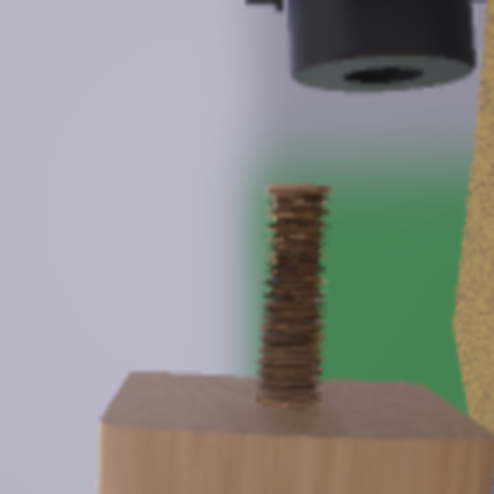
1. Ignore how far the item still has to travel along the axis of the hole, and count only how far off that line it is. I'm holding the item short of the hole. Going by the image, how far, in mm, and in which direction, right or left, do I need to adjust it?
7.9 mm, right
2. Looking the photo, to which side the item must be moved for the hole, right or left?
Right
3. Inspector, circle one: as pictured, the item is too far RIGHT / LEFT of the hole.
Left
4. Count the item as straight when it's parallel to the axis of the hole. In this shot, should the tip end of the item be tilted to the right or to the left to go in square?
It should be tilted to the left.
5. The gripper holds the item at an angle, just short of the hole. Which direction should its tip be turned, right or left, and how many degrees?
Left, 4.9 degrees
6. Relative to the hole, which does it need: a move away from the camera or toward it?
away
